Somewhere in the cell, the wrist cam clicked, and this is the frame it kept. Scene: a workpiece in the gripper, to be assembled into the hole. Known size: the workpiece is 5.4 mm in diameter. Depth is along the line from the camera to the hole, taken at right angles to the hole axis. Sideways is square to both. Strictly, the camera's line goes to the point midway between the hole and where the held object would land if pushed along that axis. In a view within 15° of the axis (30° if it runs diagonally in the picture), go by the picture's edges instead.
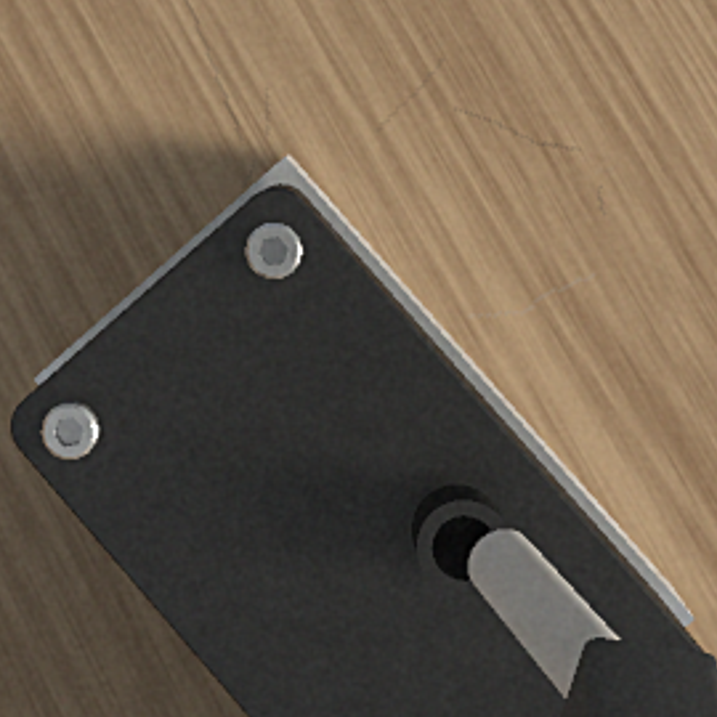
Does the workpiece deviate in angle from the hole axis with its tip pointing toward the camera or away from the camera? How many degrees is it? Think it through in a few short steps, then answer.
Tip at [500, 561]
10 mm back along its center line: [559, 630]
If it were straight, that would be at [519, 600]
The difference has a component of 46.1 px away from the camera
At about 14.33 px/mm, that's 46.1 / 14.33 = 3.2 mm
Its rear end leans asin(3.2 / 10) = 19° that way, so its tip points toward the camera
Answer: toward, 19 degrees
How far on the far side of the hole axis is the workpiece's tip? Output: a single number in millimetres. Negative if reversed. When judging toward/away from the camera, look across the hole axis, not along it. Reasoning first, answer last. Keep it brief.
Tip at [500, 561], hole at [464, 548]
Gap along the axis ≈ 23.9 mm
Pushed straight in, it lands at [467, 491]
Its miss has a component of 51.7 px toward the camera
Scale that way ≈ 10.7 px/mm
Offset = 51.7 / 10.7 = 4.8 mm
Answer: -4.8
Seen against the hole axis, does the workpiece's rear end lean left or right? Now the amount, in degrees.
right, 10 degrees
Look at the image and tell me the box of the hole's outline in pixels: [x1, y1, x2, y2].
[432, 515, 497, 580]
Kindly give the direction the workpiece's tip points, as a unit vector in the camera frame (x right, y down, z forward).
[-0.25, -0.19, 0.95]
